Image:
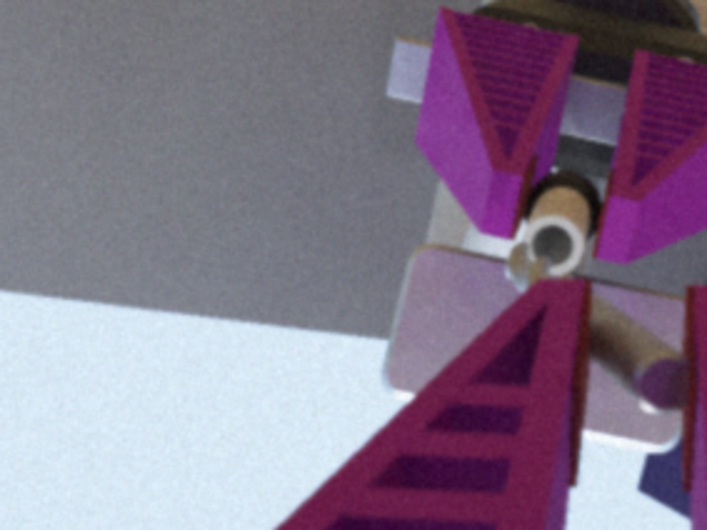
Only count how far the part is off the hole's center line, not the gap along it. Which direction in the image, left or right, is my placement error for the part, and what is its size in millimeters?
Left, 4 mm

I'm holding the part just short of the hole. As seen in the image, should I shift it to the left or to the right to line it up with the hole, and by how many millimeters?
To the right, 4 mm

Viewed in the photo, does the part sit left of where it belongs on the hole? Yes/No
Yes

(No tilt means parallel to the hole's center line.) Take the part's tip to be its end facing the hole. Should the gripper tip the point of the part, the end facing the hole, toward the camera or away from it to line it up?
Toward the camera

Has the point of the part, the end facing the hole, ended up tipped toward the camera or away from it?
Away from it

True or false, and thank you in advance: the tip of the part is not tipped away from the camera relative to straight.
False

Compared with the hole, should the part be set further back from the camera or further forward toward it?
Further forward

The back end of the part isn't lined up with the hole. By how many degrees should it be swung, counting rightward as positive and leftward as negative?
-12.9°

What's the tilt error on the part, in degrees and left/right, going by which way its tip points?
12.9° left
